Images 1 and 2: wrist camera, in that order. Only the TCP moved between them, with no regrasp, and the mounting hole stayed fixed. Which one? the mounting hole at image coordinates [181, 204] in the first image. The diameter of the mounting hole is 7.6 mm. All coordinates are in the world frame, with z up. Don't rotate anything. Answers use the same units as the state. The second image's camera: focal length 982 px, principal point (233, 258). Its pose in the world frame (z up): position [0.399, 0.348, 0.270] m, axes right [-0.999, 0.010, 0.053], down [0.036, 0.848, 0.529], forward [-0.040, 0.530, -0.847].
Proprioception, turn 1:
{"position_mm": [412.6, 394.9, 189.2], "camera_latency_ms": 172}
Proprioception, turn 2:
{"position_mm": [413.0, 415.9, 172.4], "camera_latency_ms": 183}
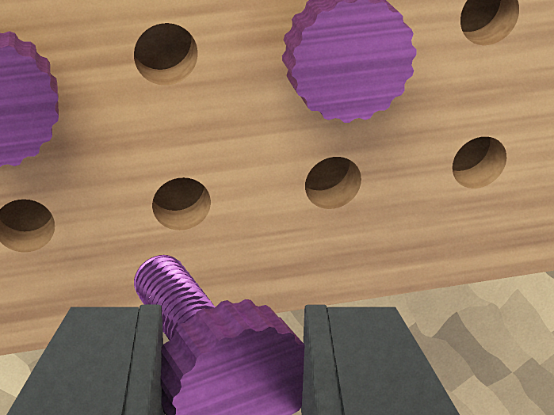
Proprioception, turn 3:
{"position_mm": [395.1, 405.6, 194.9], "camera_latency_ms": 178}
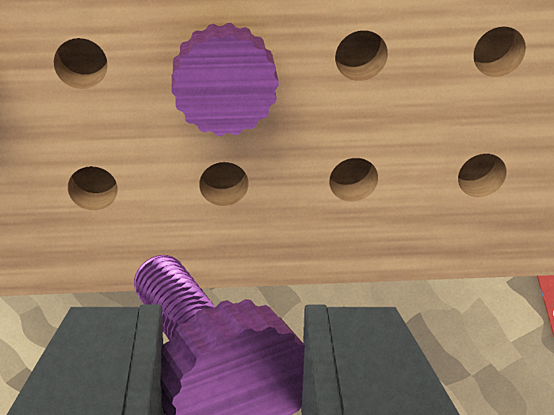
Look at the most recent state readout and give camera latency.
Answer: 178 ms
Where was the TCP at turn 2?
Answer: [413.0, 415.9, 172.4]
